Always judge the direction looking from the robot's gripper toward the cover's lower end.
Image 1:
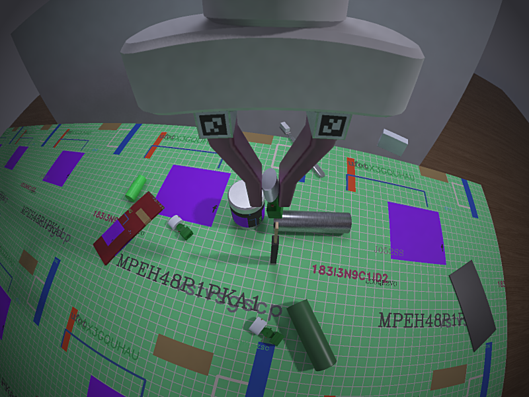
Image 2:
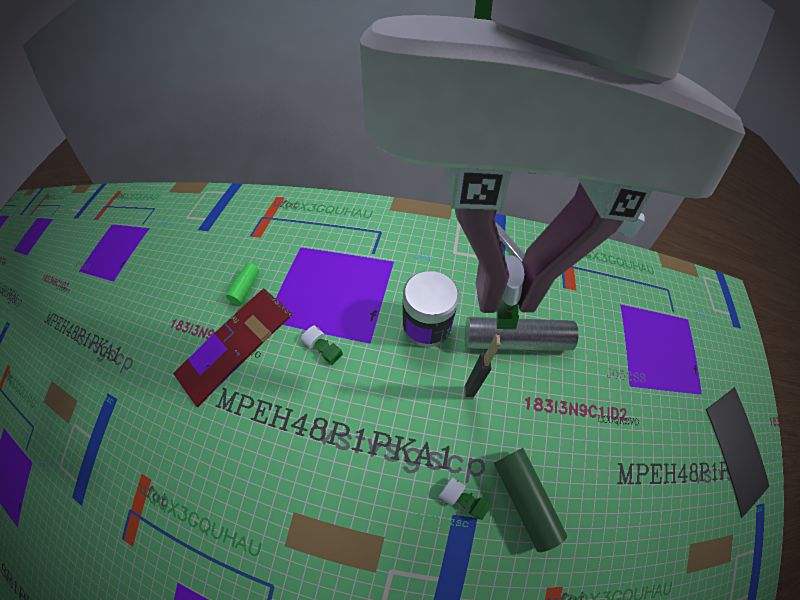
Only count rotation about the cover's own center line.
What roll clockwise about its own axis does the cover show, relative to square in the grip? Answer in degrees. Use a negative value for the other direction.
8
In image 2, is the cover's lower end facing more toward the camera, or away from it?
Away
